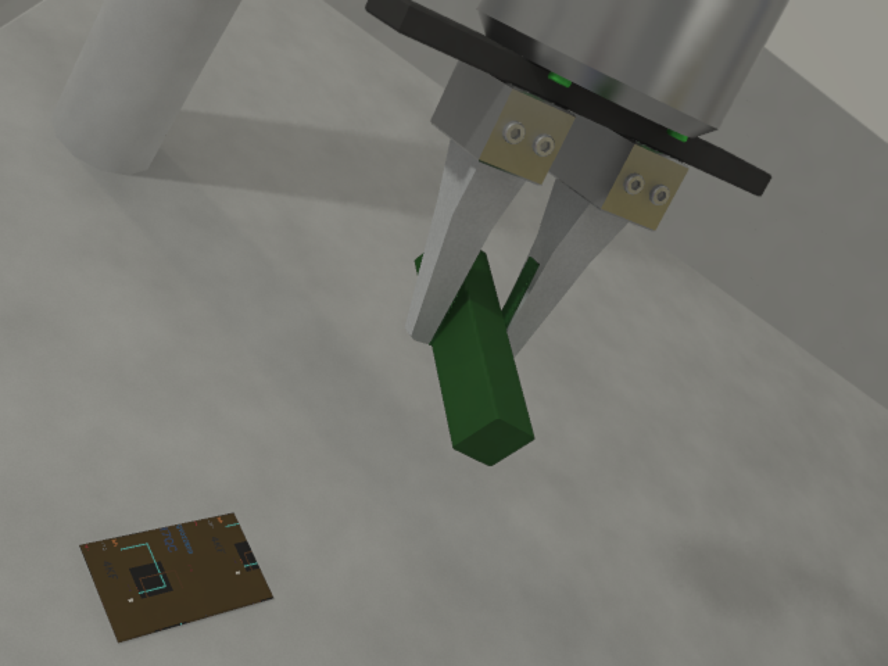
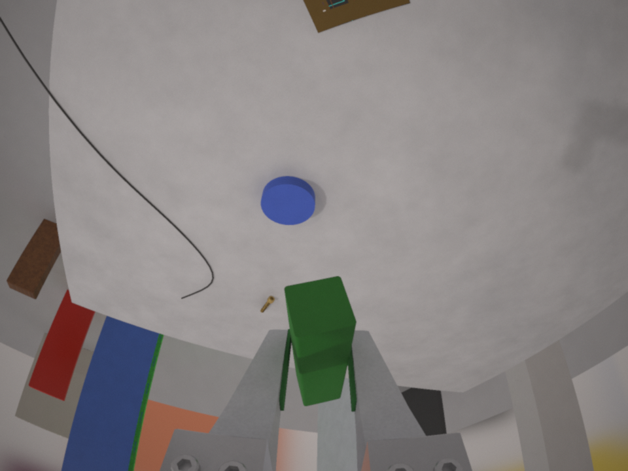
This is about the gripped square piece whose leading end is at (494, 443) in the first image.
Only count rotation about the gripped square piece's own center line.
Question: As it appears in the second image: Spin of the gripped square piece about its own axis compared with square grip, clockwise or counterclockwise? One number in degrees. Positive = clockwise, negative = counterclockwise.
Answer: -14.5

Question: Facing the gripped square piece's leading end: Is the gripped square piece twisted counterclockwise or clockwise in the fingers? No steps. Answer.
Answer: Clockwise

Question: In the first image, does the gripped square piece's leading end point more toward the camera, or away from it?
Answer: Toward

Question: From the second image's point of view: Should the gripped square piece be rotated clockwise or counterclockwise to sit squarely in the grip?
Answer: Clockwise

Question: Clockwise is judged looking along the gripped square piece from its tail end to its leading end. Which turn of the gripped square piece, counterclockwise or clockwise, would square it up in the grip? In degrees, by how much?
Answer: Clockwise, 14.5°
